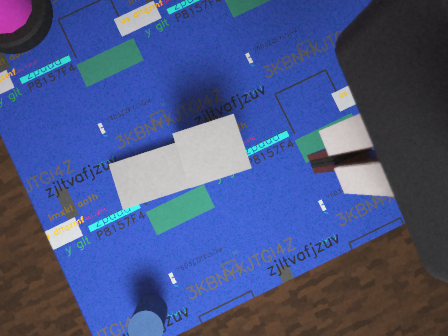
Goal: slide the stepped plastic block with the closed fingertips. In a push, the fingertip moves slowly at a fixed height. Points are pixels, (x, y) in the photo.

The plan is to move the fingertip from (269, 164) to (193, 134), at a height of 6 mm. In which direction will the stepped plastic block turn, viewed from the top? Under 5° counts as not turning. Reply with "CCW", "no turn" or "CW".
CCW
